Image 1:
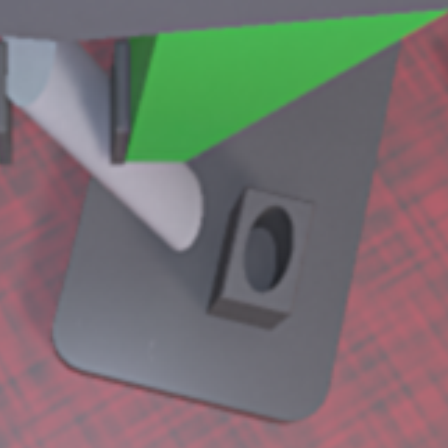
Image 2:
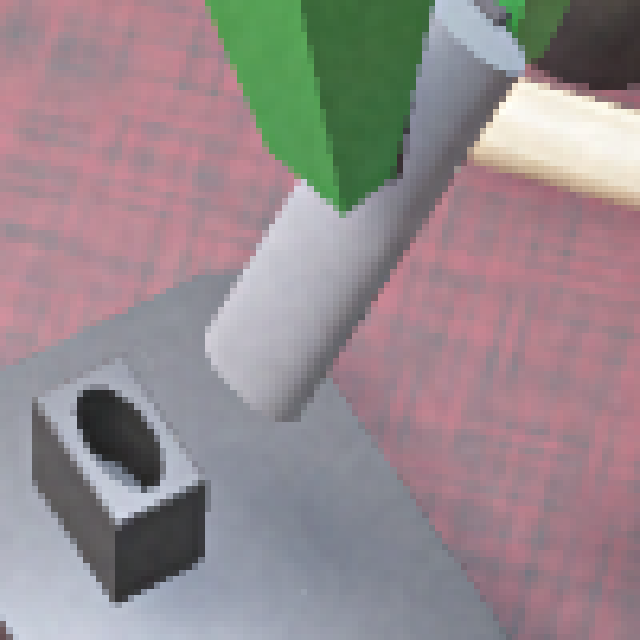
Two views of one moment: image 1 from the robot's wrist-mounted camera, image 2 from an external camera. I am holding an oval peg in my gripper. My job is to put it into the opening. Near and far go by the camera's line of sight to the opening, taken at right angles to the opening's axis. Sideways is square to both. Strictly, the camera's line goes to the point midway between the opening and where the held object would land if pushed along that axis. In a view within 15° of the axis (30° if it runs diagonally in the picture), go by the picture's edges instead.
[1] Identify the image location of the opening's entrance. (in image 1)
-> [268, 248]
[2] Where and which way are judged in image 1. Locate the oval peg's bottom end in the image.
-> [180, 207]
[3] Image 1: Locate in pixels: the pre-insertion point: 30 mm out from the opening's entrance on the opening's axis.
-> [310, 198]
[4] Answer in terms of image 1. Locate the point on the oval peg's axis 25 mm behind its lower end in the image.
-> [119, 145]
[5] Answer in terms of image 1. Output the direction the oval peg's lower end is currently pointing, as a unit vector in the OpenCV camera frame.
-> [0.42, 0.28, 0.86]
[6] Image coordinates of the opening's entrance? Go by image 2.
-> [119, 438]
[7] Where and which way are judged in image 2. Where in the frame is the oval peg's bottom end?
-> [251, 377]
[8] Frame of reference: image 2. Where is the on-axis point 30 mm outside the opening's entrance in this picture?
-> [125, 284]
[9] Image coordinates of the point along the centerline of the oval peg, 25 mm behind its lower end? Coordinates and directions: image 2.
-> [351, 219]
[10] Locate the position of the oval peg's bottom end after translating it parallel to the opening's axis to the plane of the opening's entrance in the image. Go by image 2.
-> [249, 394]
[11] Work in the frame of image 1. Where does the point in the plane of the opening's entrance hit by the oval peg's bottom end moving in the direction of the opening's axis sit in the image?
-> [178, 213]
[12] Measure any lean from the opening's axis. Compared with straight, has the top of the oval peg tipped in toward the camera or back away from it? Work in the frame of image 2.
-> It has tipped 14.7 degrees back away from the camera.
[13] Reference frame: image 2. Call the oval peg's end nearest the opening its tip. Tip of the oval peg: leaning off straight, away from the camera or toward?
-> Toward
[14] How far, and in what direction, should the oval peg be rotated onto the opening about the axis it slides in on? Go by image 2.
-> 14.1 degrees clockwise
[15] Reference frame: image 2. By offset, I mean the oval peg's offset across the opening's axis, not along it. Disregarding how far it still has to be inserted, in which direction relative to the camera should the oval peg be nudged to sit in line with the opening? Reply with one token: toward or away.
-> toward
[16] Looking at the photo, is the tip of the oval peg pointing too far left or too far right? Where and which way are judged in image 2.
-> It's pointing too far left.
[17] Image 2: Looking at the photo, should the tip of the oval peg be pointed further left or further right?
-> It should be pointed further right.
